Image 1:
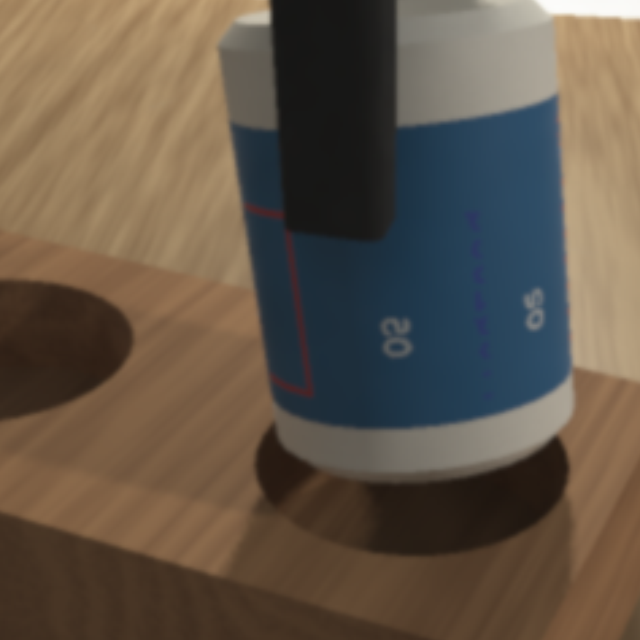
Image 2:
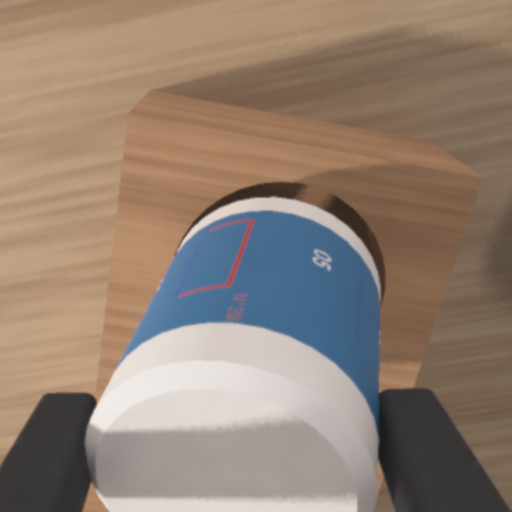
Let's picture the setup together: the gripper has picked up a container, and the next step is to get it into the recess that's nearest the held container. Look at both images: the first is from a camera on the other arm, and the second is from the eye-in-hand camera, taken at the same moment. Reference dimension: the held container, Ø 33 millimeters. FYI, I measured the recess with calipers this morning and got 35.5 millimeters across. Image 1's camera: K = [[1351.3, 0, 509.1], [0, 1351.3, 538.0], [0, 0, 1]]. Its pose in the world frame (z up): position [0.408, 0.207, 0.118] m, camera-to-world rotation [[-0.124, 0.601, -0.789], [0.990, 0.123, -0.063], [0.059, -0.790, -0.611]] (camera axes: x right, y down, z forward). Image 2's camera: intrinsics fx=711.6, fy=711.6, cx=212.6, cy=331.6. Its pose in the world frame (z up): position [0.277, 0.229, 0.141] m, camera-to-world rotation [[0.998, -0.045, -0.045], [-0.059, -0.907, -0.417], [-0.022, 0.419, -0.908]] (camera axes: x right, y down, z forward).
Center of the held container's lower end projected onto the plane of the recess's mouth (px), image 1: (426, 457)
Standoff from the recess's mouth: 3.6 mm
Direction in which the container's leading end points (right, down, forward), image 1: [0.07, 0.90, 0.44]
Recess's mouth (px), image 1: (413, 458)
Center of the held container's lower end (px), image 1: (427, 430)
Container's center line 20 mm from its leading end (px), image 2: (255, 362)
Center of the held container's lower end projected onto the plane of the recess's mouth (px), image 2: (273, 280)

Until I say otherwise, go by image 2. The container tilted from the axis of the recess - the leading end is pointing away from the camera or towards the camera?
Towards

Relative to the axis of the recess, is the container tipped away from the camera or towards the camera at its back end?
Away
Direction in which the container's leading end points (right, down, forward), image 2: [0.20, -0.55, 0.81]
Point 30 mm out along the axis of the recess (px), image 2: (291, 375)
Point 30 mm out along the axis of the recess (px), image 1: (418, 210)

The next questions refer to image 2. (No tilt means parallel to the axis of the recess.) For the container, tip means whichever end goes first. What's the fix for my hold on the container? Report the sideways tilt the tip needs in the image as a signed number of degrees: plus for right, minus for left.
-11.8°
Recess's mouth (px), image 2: (277, 288)

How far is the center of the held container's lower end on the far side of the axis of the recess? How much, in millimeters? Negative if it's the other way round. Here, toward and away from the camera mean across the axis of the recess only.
-1.5

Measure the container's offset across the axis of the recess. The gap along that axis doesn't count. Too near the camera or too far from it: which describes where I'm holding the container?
Too near the camera.
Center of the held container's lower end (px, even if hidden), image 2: (274, 288)
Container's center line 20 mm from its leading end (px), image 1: (409, 253)

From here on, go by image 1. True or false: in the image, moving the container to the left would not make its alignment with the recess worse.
True

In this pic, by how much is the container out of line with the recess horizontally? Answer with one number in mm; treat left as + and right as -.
-1.5 mm
